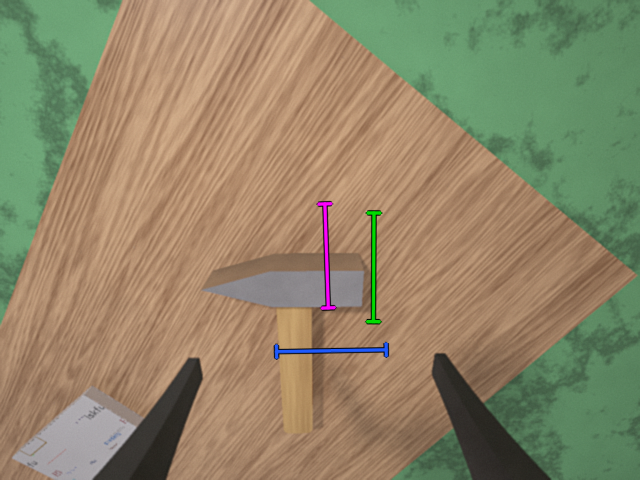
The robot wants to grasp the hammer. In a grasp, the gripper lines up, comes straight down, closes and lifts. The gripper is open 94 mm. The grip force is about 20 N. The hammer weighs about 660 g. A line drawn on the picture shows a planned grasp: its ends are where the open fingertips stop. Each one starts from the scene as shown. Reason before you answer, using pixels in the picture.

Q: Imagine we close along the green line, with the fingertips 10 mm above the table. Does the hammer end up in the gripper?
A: Open fingertips: (373, 212) and (373, 321)
Way in: clear.
Between the pads: nothing. They close 4 mm to the side of it.
Answer: No

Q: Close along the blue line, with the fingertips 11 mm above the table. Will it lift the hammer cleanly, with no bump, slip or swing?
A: Open fingertips: (276, 351) and (386, 349)
Way in: clear.
The fingers overlap it by 11 mm from their tips.
Width at the pads: 32 mm
Once gripped, the pads press on it about 20° from head-on.
Weight: about 660 g
Center of mass: (298, 286), 66 mm horizontally from the middle of where it's gripped
That's more twist than the pads can resist.
Answer: No
